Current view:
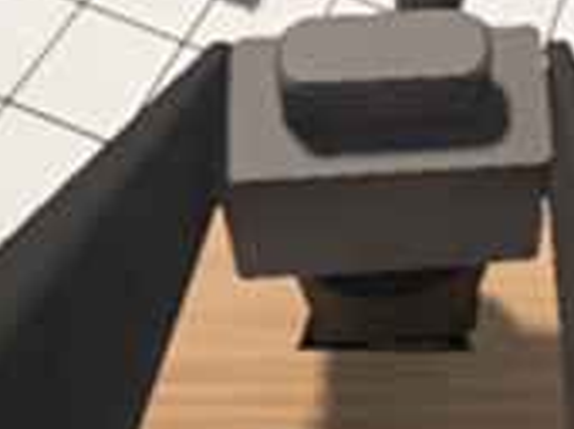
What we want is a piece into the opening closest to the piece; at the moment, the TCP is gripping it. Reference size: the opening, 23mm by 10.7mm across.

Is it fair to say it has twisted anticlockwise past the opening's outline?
Yes
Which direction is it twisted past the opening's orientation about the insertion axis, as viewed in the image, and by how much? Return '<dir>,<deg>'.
counterclockwise,3
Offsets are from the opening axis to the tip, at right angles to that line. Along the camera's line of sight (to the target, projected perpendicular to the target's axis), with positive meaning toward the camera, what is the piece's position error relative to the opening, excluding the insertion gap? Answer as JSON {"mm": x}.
{"mm": 2.0}
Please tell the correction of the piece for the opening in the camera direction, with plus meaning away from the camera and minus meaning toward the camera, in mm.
+2.0 mm
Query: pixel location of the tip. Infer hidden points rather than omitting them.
(397, 299)
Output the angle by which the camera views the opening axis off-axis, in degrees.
21°
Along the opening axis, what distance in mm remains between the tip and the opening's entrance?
7.3 mm
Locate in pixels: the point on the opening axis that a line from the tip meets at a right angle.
(392, 283)
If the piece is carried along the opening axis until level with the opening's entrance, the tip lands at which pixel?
(393, 320)
